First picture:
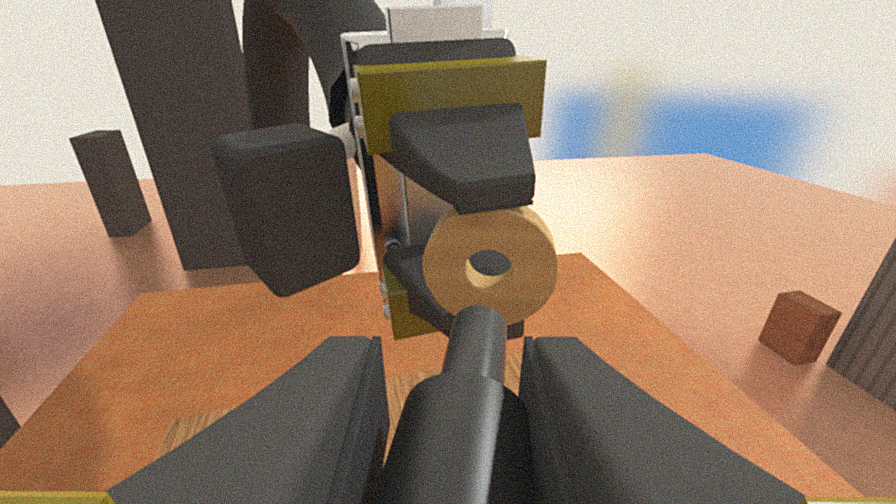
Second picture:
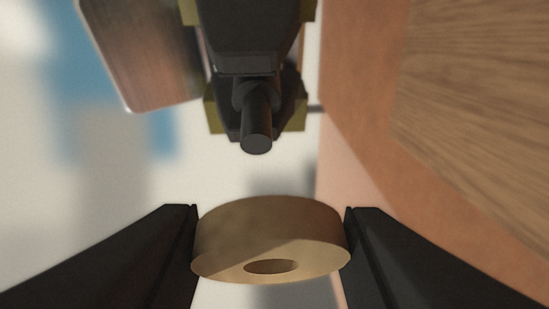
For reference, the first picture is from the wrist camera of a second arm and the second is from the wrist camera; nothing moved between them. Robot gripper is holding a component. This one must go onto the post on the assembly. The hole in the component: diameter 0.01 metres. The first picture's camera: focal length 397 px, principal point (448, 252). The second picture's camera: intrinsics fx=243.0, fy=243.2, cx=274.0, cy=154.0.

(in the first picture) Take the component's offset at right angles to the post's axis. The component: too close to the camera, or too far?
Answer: Too far

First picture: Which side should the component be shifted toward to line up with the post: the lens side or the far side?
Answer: the lens side
